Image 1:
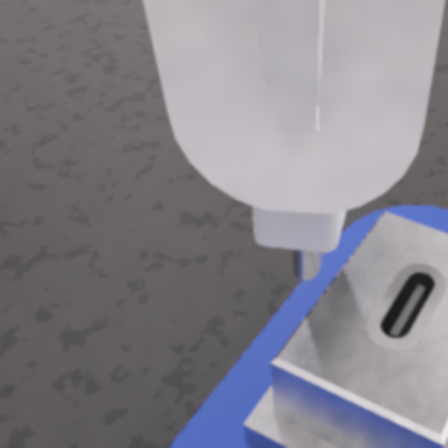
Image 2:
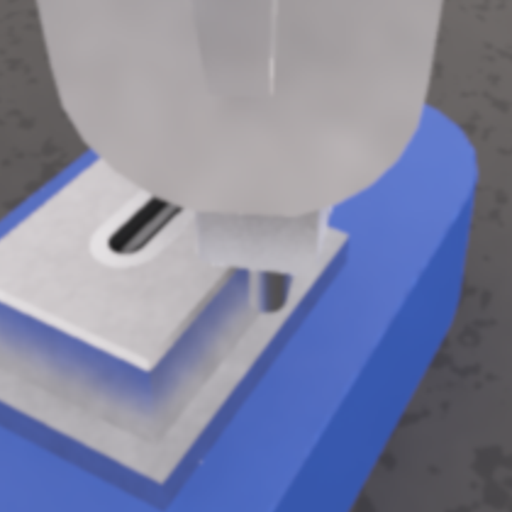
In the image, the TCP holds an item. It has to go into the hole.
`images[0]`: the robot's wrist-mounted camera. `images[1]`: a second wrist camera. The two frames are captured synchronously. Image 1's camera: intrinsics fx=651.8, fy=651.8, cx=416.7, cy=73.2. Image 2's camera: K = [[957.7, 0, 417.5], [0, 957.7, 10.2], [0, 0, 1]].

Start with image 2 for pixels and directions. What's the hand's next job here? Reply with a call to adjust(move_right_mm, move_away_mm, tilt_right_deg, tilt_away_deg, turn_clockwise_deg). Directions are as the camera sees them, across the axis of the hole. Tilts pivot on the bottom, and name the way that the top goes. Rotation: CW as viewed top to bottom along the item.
adjust(-8.8, 7.5, 0, 0, 20)
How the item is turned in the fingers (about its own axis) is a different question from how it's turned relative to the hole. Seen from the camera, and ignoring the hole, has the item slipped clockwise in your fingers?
Yes
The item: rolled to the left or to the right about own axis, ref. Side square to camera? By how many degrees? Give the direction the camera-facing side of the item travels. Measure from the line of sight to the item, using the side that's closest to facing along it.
11 degrees left
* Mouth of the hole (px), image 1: [408, 303]
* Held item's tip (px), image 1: [312, 251]
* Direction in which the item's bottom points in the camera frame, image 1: [-0.07, 0.87, 0.50]
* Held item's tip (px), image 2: [277, 270]
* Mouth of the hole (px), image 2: [152, 217]
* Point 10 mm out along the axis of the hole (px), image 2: [144, 110]
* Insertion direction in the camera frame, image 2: [-0.08, 0.86, 0.50]
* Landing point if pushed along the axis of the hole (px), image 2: [277, 279]
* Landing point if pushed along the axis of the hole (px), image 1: [312, 257]
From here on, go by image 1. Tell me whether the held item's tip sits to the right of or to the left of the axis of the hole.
Left
